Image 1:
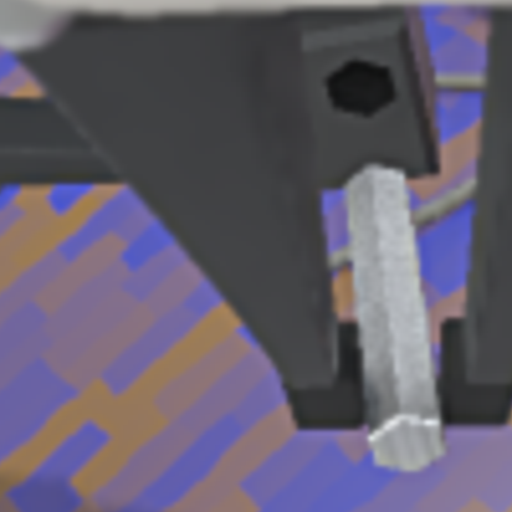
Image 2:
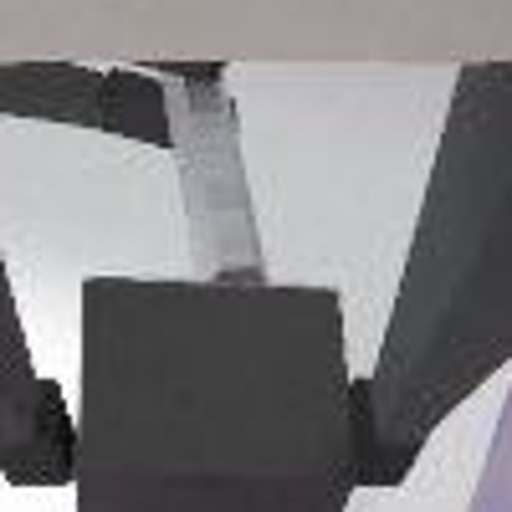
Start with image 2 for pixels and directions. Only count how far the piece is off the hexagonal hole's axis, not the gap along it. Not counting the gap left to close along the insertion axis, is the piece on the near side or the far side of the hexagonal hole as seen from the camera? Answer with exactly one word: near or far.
far
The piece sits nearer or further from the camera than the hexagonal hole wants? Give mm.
Further, 1.6 mm.
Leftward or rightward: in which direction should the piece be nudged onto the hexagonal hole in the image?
Leftward
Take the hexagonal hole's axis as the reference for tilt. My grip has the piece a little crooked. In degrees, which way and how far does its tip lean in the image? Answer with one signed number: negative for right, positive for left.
-6°
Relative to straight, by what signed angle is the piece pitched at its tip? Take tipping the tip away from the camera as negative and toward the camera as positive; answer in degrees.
+4°
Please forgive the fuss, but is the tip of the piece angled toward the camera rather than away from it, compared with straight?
Yes
